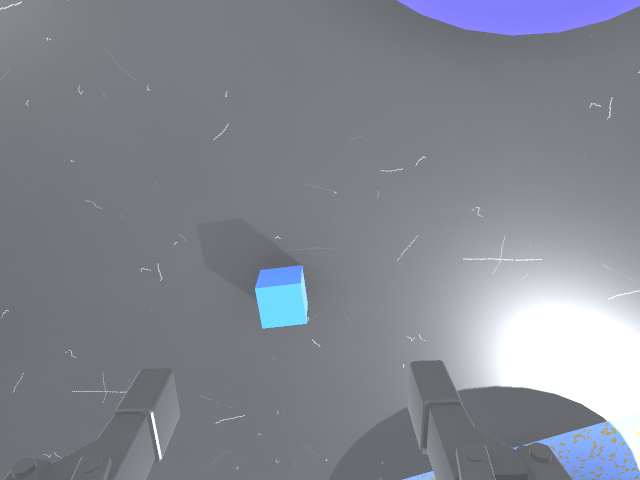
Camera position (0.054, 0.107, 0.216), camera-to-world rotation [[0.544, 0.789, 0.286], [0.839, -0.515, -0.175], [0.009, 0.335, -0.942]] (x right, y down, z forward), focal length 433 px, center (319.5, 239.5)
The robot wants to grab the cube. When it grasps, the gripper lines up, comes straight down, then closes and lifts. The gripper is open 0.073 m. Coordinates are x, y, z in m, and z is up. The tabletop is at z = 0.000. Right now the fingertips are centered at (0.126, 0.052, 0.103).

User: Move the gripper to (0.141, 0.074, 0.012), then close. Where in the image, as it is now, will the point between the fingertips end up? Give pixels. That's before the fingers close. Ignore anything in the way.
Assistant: (354, 273)

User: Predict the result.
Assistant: A finger hits the cube on the way in.

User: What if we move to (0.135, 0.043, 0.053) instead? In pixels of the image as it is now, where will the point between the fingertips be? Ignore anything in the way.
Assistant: (293, 336)

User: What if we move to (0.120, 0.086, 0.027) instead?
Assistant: (355, 239)

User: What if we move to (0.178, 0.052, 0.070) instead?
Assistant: (367, 424)

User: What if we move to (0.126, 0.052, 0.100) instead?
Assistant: (293, 382)

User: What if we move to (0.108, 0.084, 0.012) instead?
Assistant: (337, 211)

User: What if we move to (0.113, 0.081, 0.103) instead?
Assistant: (350, 314)

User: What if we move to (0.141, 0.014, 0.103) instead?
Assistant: (225, 470)
